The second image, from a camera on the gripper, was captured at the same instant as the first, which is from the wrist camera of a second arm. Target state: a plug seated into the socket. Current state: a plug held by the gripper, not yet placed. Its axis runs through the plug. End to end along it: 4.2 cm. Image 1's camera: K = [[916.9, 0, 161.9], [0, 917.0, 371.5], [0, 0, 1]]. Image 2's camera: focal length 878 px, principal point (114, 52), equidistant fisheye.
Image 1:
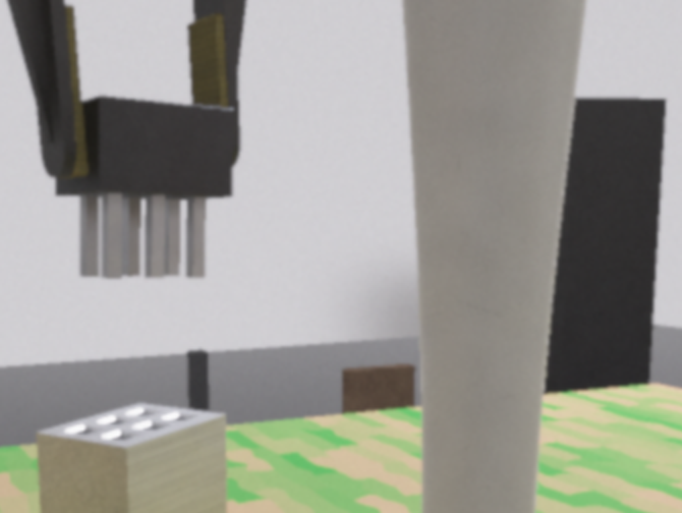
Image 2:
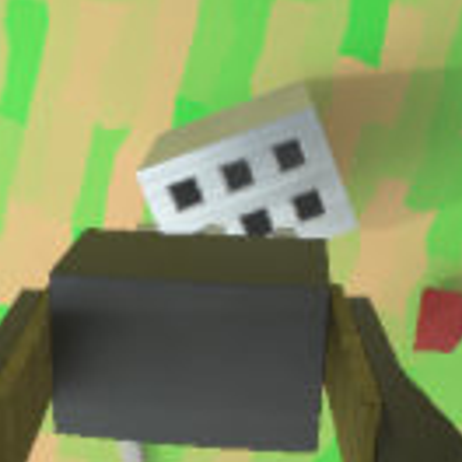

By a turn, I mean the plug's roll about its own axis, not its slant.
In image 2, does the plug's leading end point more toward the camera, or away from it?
away
